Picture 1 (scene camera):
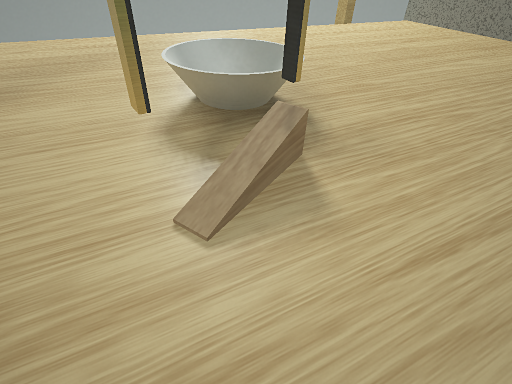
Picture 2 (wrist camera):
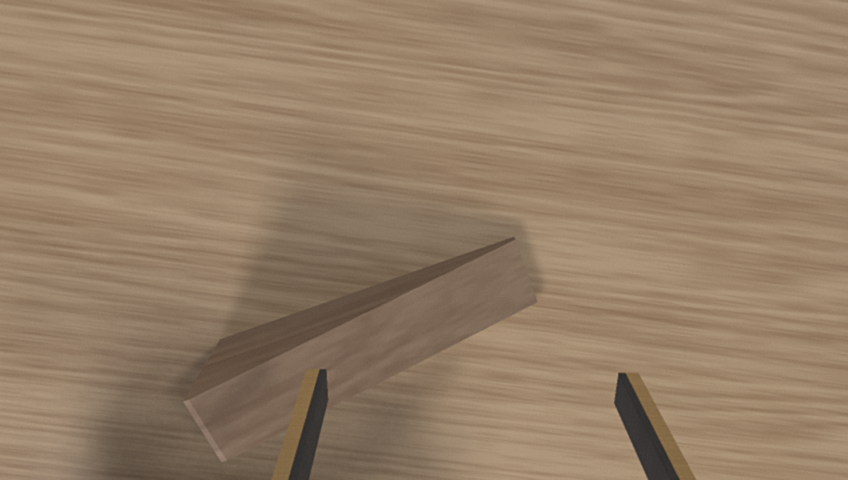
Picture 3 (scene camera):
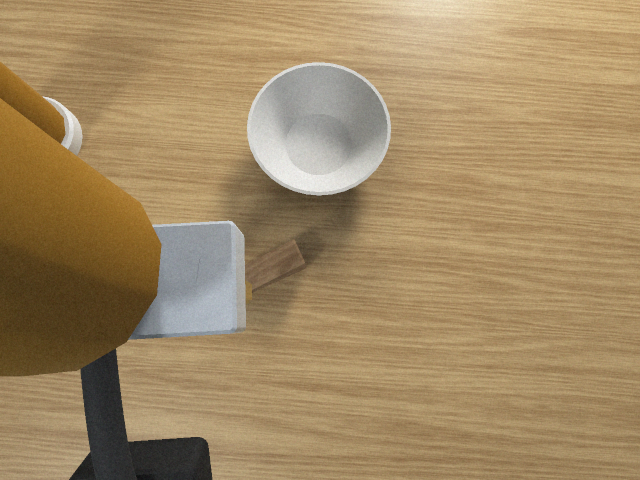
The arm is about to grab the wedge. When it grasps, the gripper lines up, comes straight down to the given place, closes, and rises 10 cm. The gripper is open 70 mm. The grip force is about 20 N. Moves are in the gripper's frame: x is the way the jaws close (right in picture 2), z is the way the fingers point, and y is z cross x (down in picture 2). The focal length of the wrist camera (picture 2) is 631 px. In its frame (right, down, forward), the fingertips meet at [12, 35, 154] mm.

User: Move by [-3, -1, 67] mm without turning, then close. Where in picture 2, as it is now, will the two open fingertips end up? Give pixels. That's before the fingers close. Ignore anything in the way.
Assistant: [346, 266] and [551, 268]

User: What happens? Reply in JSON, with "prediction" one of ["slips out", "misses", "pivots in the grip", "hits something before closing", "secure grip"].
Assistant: {"prediction": "slips out"}

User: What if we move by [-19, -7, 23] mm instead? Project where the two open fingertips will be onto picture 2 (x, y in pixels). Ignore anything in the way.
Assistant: [271, 311] and [527, 313]

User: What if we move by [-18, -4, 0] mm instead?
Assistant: [253, 370] and [543, 373]
